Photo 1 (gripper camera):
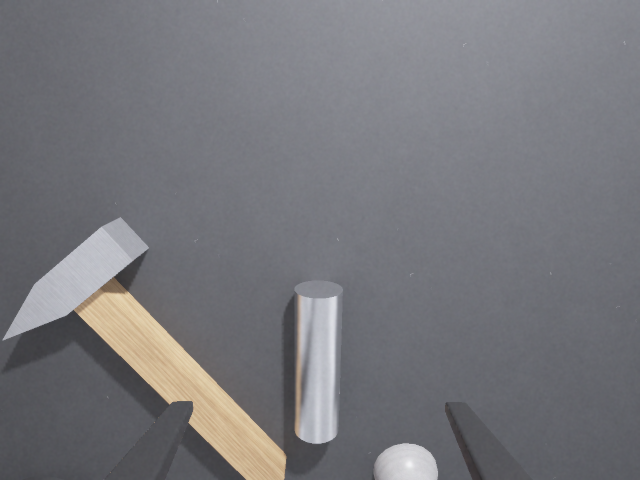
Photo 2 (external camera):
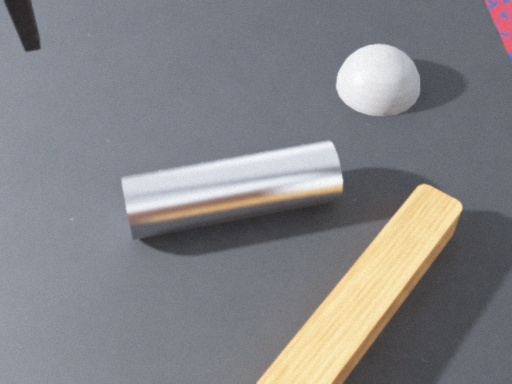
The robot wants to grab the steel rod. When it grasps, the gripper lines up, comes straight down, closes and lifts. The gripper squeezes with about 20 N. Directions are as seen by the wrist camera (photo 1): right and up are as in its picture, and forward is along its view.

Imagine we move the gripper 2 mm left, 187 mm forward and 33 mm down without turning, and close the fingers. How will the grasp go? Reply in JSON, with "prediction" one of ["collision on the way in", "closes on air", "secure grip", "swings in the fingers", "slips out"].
{"prediction": "secure grip"}

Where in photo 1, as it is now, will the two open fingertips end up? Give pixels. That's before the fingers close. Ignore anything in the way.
(256, 360) and (377, 361)

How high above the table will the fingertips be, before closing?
13 mm
